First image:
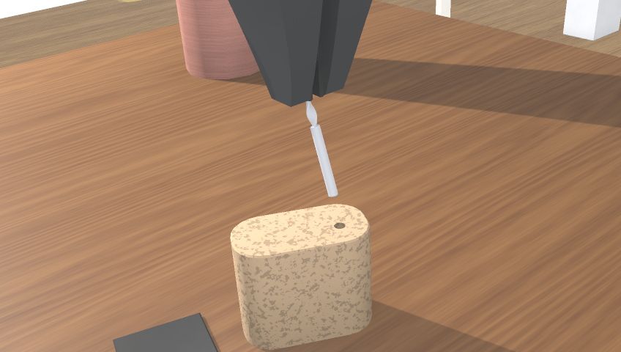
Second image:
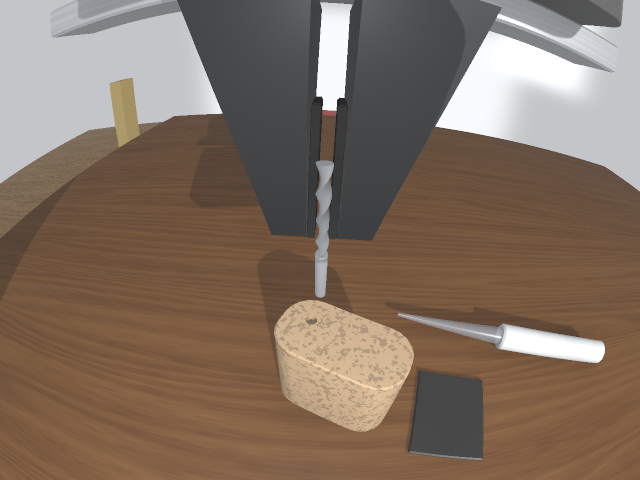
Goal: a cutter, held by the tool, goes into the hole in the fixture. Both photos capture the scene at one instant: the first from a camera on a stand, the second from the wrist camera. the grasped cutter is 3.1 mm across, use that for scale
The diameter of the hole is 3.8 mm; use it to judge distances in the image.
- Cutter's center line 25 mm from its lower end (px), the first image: [312, 118]
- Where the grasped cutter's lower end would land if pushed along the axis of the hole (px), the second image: [318, 319]
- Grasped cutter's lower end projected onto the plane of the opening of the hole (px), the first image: [335, 229]
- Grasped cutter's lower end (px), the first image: [333, 195]
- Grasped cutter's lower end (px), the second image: [320, 293]
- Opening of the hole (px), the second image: [311, 320]
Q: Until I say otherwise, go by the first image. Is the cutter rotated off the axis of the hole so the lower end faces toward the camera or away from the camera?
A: Toward
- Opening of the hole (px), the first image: [339, 225]
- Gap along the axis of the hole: 12 mm
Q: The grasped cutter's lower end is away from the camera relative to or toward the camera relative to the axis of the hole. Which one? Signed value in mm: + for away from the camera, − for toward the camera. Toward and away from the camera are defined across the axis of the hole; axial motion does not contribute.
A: -2
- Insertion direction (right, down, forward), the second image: [-0.06, 0.82, 0.56]
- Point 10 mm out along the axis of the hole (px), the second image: [312, 299]
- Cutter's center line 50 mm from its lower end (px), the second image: [324, 166]
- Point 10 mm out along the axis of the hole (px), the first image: [338, 198]
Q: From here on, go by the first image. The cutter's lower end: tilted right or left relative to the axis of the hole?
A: Right
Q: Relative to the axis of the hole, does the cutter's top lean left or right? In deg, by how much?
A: Left, 11.9°
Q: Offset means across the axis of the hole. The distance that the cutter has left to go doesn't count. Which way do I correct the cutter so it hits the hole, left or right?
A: right
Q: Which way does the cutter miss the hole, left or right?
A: left
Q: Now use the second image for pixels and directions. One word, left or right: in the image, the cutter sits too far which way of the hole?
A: right
